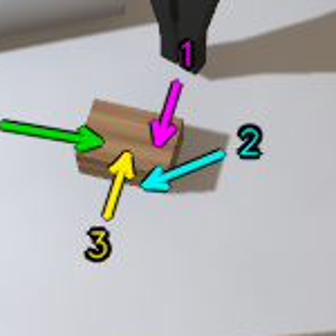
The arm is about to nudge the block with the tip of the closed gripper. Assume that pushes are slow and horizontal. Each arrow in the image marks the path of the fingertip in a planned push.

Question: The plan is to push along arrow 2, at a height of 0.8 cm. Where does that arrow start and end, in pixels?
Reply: From (220, 154) to (145, 185)

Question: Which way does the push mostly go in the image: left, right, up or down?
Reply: left

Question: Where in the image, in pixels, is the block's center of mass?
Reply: (130, 146)

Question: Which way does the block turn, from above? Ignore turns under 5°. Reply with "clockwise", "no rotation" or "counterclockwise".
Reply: clockwise
